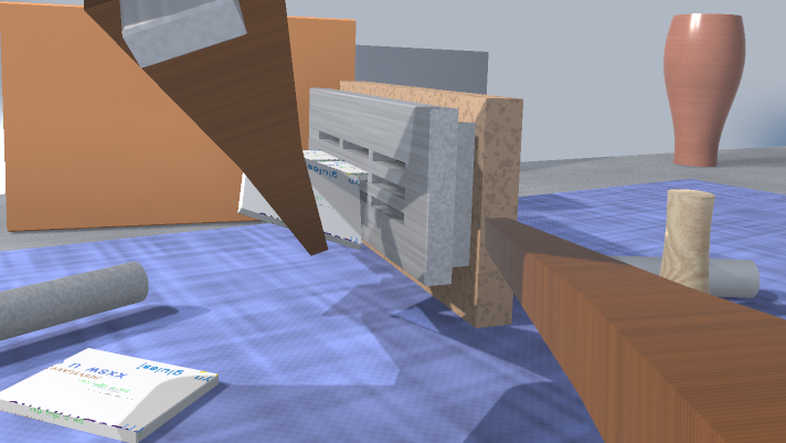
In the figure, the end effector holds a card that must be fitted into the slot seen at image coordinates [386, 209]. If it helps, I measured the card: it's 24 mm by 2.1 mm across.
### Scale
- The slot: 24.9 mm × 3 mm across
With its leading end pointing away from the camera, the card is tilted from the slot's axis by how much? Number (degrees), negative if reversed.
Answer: 4
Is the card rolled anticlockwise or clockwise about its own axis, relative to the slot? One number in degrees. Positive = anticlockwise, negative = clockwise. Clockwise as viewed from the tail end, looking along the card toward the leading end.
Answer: -38
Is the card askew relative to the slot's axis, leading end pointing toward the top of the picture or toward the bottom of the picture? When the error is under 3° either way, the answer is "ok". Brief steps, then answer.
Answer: Leading end at [359, 211]
30 mm back along its center line: [251, 176]
If it were straight, that would be at [244, 217]
The difference has a component of 40.2 px toward the top of the picture
At about 4.06 px/mm, that's 40.2 / 4.06 = 9.9 mm
Its tail end leans asin(9.9 / 30) = 19° that way, so its leading end points toward the bottom of the picture
Final answer: Down
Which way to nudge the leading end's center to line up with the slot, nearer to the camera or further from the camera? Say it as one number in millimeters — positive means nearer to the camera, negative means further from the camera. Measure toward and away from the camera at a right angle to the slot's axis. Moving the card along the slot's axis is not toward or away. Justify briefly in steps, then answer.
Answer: Leading end at [359, 211], slot at [386, 209]
Gap along the axis ≈ 8.8 mm
Pushed straight in, it lands at [390, 210]
Its miss has a component of 3.9 px nearer to the camera
Scale that way ≈ 1.33 px/mm
Offset = 3.9 / 1.33 = 2.9 mm
Final answer: -2.9
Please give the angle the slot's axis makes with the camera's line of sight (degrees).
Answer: 69°
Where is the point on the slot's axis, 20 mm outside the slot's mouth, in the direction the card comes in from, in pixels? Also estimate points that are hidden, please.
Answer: [314, 212]
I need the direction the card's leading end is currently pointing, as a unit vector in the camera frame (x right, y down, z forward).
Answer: [0.87, 0.32, 0.37]
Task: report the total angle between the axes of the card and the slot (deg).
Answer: 20°
